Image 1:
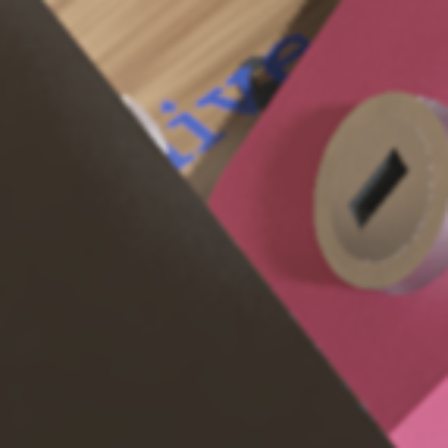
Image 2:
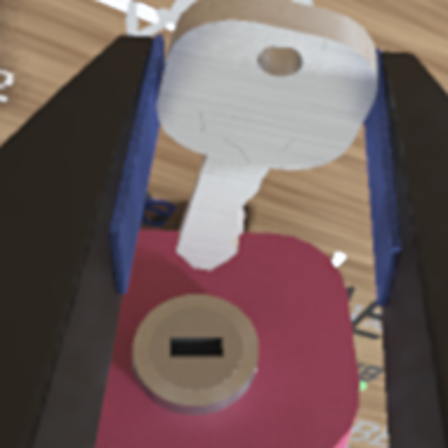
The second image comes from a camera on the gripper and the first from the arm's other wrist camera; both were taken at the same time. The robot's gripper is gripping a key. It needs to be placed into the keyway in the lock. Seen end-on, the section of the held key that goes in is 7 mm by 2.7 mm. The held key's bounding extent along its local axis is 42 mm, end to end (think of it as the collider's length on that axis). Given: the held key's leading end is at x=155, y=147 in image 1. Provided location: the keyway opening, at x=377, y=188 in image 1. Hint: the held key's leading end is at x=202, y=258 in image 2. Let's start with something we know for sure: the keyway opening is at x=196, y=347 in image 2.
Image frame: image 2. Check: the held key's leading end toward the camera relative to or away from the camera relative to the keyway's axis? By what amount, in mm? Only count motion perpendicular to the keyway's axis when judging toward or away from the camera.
2 mm toward

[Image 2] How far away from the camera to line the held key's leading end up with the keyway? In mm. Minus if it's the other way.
2

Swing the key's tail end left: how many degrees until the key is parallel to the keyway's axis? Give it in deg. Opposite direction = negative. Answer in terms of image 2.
8

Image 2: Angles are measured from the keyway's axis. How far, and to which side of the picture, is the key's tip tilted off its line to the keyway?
8° to the left

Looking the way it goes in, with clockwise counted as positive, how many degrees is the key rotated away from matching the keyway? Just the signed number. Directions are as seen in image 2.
+5

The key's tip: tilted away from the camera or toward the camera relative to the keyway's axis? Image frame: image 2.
away

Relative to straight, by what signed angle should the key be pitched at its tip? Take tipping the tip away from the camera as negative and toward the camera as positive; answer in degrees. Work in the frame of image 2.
+7°
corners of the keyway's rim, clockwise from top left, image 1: x=394, y=146, x=410, y=171, x=360, y=230, x=347, y=205
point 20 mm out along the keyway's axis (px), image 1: x=175, y=138
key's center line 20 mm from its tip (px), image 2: x=238, y=162
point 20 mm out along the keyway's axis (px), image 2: x=203, y=259
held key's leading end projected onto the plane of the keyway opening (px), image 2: x=194, y=356
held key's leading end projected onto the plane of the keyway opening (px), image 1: x=383, y=203
